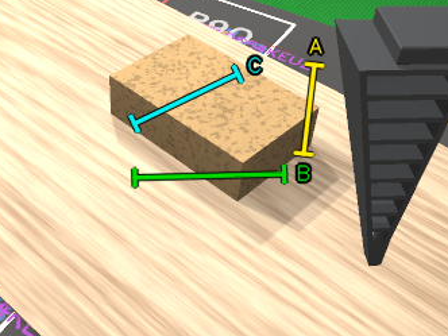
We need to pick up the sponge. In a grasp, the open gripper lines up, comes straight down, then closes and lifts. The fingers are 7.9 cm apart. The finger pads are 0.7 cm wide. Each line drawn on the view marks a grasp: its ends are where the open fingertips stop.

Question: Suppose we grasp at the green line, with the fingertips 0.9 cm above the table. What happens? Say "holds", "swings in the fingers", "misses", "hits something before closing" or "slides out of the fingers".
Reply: slides out of the fingers
